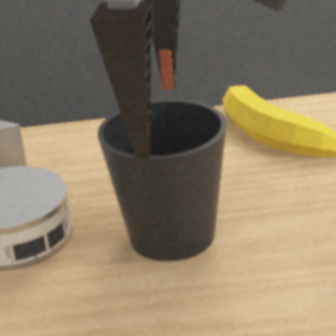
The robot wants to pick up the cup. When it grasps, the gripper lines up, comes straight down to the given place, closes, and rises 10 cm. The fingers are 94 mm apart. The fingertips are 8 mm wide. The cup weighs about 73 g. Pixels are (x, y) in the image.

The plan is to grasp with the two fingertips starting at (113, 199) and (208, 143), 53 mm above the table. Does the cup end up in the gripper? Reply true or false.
true
